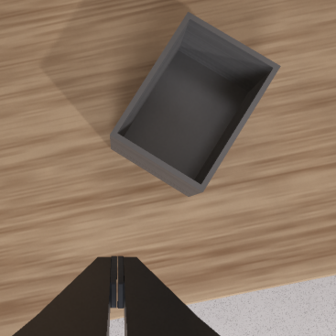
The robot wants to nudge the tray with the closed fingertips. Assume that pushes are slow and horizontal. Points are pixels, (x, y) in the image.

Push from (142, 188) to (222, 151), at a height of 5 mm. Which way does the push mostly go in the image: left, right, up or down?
right

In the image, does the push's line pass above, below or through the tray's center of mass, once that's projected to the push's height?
Below it

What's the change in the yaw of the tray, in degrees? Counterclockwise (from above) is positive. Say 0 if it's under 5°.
41
